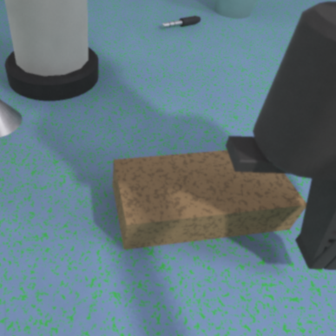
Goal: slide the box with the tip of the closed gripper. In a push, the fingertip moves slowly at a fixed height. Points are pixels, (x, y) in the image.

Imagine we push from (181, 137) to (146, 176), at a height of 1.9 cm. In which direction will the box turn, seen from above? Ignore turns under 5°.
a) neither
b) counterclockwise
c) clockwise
b
